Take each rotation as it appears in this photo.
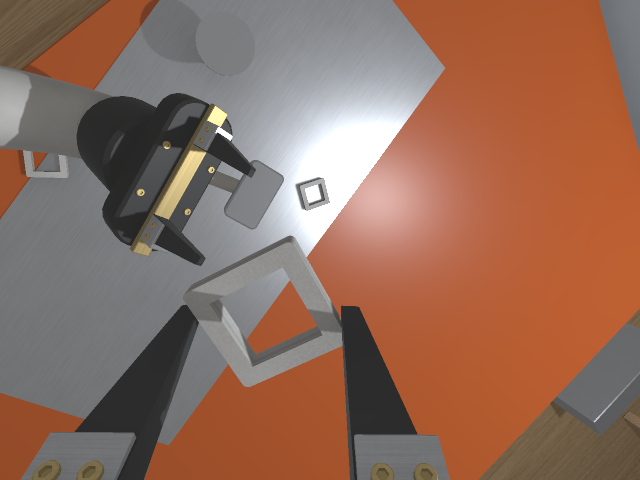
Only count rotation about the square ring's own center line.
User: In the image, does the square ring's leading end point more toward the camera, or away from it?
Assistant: Away
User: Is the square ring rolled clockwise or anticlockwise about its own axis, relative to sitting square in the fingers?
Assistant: Anticlockwise
